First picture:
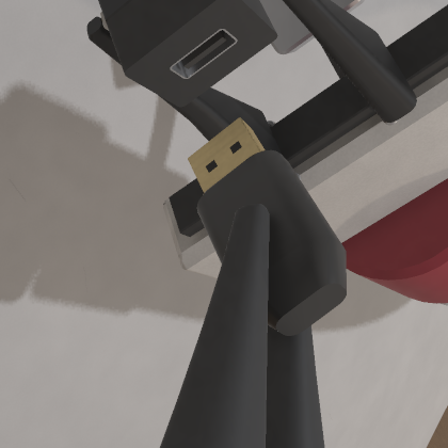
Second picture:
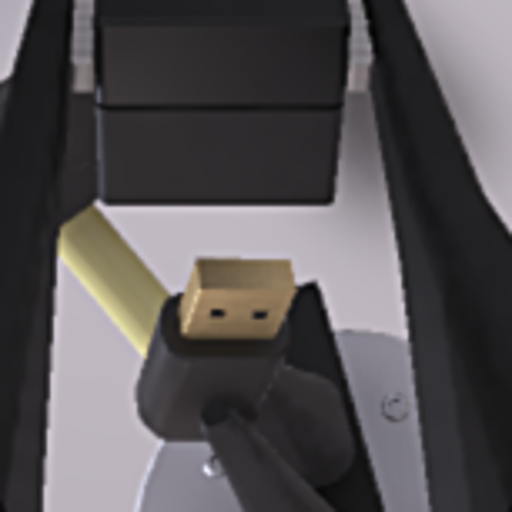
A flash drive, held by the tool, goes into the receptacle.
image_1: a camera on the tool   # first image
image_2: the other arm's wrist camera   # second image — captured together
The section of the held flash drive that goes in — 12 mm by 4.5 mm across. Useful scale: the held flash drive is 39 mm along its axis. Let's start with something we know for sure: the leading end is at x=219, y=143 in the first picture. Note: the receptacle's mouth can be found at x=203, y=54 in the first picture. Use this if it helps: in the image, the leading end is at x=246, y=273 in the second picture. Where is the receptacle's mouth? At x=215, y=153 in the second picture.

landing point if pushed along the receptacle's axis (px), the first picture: x=188, y=67
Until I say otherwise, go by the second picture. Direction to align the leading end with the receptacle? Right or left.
left
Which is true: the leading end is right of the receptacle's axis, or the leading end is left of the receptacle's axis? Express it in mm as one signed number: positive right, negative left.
4.2
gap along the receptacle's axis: 18.5 mm
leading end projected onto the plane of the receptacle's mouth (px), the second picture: x=252, y=155
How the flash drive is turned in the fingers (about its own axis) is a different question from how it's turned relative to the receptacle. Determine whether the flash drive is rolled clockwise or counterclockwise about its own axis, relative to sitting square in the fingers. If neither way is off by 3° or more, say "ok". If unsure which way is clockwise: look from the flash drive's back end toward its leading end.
counterclockwise
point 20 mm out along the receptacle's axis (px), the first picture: x=240, y=137
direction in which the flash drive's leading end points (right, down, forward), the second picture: [0.17, -0.68, -0.71]
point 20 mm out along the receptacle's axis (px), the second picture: x=211, y=280
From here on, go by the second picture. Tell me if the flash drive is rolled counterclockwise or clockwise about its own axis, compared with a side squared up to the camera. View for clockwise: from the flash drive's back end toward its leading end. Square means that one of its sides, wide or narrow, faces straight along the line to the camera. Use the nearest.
clockwise
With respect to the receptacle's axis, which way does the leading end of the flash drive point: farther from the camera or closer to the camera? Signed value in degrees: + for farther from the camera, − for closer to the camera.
-11.9
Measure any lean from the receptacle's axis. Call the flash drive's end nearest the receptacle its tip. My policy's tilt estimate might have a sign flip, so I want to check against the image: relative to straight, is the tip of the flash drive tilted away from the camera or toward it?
The tip is tilted toward the camera.
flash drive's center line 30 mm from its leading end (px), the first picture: x=286, y=265
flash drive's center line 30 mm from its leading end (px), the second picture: x=199, y=391
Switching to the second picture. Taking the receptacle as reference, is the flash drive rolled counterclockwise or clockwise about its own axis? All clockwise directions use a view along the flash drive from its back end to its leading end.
clockwise
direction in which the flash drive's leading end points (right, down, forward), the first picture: [-0.42, -0.64, 0.65]
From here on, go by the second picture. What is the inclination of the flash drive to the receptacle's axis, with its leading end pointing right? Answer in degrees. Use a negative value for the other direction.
10.6
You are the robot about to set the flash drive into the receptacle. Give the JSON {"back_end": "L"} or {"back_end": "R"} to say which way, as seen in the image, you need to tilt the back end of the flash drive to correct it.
{"back_end": "R"}
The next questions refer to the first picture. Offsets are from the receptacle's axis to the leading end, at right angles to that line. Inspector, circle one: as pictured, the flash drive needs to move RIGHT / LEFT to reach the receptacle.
Right
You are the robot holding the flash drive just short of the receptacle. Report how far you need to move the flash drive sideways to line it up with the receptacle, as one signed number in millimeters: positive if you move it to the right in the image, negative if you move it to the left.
+3.7 mm
